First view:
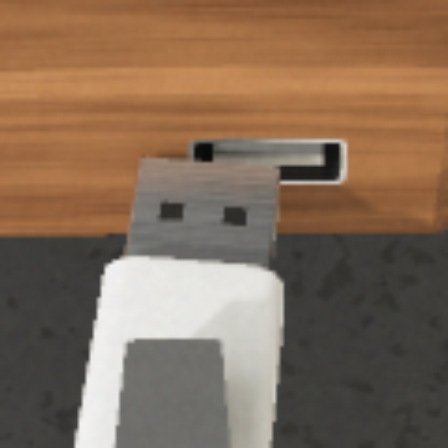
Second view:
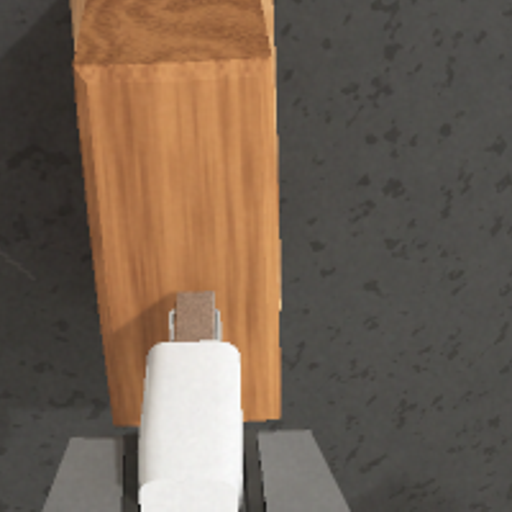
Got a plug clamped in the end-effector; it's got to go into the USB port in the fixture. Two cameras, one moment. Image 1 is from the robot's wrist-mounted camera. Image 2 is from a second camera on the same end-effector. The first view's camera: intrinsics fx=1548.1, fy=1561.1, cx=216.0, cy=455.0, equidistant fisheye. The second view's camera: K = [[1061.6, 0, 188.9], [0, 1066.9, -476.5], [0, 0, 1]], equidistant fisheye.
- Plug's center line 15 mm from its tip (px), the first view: (191, 323)
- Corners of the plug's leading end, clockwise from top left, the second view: (176, 290), (214, 290), (216, 363), (179, 364)
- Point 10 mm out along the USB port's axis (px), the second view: (198, 399)

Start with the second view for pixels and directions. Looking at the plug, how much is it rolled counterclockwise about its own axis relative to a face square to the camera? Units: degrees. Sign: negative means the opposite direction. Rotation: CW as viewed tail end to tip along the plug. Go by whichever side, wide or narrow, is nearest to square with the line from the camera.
3
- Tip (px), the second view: (196, 328)

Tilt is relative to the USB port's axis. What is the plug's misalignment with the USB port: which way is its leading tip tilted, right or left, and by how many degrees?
Right, 2 degrees

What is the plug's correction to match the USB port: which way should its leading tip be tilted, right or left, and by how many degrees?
Left, 2 degrees

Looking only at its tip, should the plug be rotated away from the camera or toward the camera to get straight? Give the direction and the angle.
Toward the camera, 5°
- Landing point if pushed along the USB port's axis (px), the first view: (211, 160)
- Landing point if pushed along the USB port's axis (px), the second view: (196, 319)
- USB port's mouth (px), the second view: (196, 346)

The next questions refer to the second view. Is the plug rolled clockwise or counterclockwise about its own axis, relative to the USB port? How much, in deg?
Clockwise, 1 degree
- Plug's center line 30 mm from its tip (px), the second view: (190, 491)
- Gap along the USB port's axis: 1.7 mm
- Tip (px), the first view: (211, 175)
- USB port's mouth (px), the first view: (267, 161)

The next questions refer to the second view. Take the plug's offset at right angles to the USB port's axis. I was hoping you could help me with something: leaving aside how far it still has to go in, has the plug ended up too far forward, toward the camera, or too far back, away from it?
forward

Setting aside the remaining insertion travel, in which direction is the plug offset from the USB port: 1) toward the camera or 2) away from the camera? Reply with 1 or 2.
1
